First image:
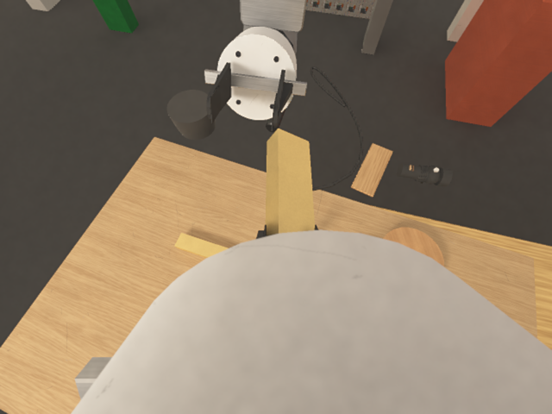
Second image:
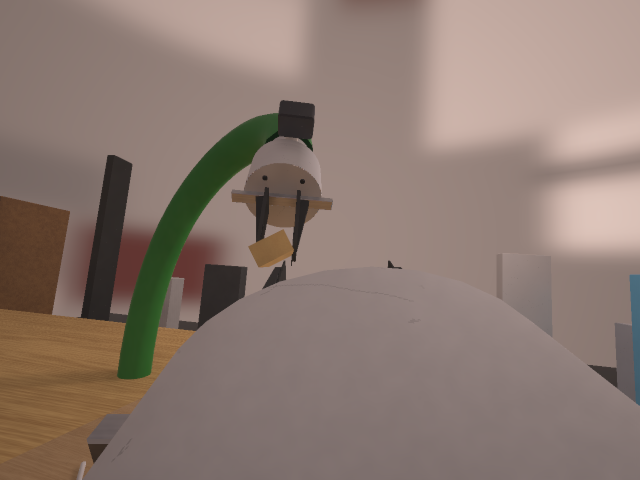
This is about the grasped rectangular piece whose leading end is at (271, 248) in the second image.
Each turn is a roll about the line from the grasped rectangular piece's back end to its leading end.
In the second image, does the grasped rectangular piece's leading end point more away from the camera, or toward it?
toward
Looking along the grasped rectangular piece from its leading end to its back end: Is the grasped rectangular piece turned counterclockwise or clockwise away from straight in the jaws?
counterclockwise
